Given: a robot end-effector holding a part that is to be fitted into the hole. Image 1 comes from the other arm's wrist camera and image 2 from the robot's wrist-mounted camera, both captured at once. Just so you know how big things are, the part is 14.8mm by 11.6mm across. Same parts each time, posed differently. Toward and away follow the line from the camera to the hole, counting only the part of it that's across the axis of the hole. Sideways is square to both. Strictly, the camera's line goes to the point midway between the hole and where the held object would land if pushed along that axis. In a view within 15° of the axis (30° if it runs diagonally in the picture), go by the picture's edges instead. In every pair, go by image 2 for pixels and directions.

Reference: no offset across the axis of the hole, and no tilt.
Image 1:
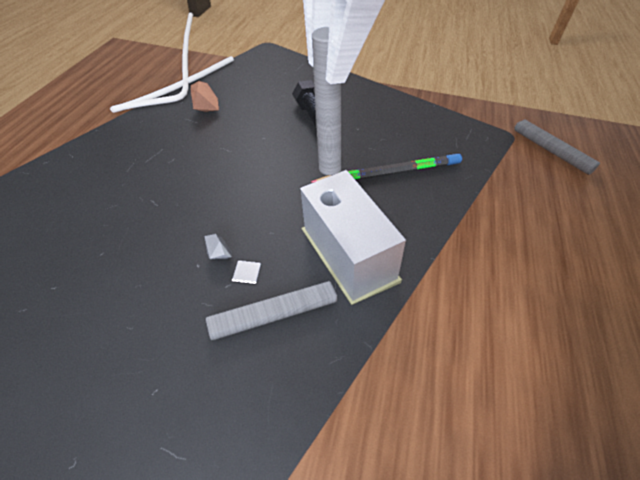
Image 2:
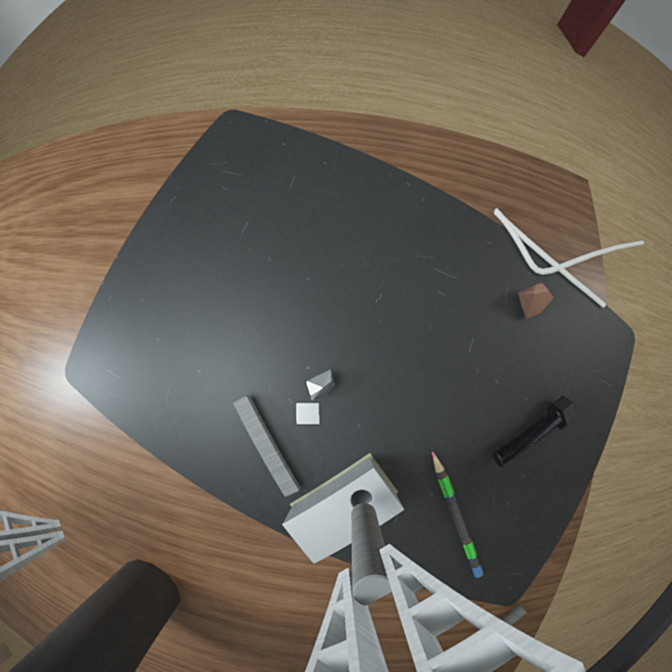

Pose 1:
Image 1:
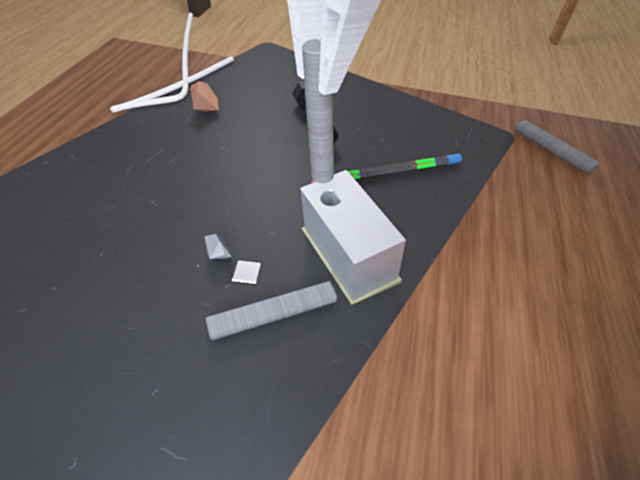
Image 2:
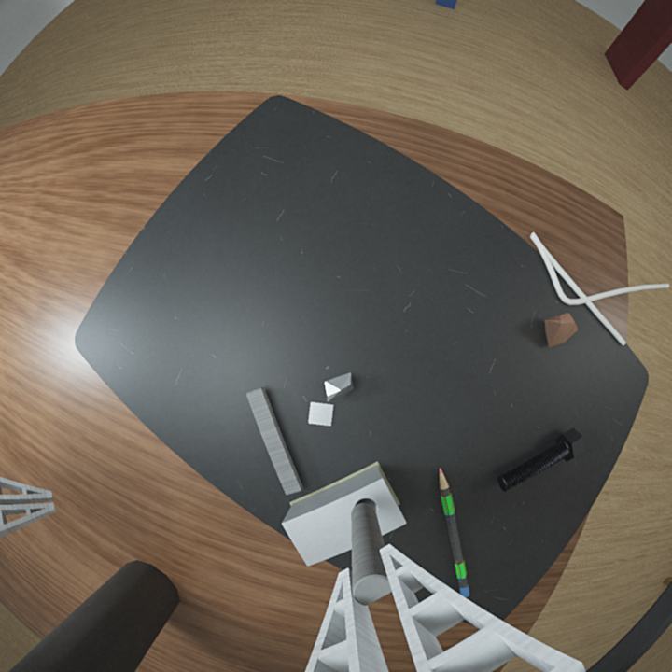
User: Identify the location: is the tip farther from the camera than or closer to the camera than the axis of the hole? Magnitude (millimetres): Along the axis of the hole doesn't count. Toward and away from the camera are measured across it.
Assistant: closer, 5.3 mm
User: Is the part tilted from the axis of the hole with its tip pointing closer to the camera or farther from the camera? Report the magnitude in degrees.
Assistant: 0.0°
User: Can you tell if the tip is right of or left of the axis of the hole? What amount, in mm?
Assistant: left, 1.8 mm
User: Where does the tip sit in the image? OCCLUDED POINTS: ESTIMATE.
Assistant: [363, 513]
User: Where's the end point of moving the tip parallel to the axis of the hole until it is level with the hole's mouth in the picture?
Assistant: [362, 502]

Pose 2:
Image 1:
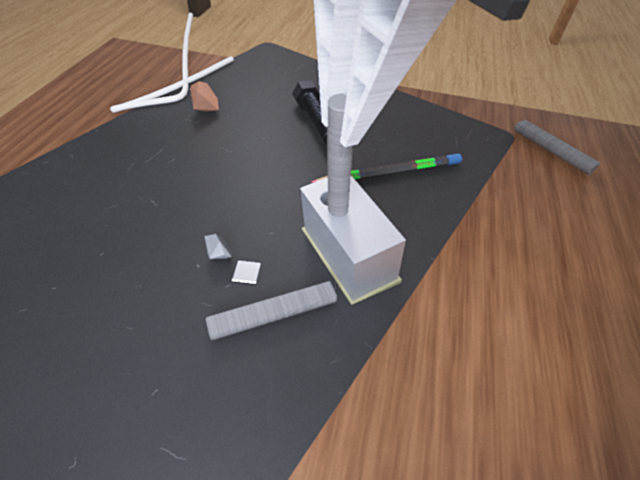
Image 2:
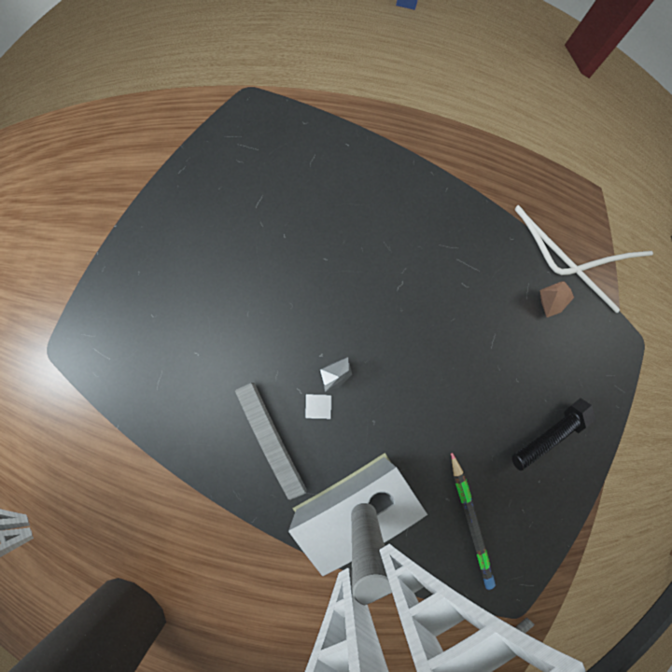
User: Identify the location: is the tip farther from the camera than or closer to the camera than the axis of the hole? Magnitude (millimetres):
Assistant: farther, 1.3 mm
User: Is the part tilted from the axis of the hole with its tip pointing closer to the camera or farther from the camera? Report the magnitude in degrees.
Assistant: closer, 0.4°
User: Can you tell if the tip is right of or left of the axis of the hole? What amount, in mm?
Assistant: left, 11.9 mm
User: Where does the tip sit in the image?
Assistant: [363, 513]
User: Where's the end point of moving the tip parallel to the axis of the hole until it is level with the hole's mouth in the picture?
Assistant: [363, 513]
